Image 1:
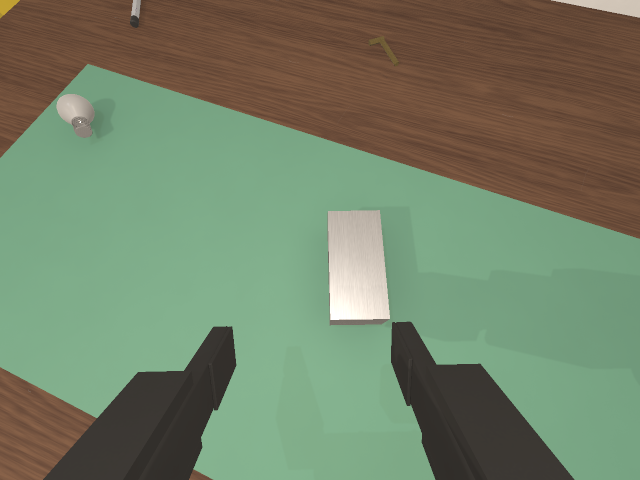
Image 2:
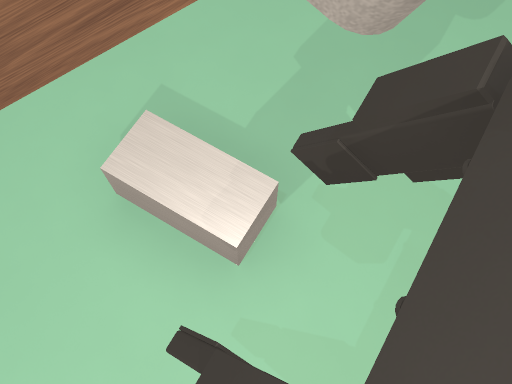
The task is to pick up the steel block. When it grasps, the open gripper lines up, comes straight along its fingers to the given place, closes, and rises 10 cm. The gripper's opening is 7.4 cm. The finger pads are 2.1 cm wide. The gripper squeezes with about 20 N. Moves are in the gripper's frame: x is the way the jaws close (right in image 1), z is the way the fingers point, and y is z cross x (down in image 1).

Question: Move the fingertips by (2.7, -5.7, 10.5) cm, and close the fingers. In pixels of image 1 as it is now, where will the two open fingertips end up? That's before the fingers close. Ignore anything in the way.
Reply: (299, 199) and (397, 196)

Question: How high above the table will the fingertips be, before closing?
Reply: 3.8 cm

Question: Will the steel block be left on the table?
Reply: Yes
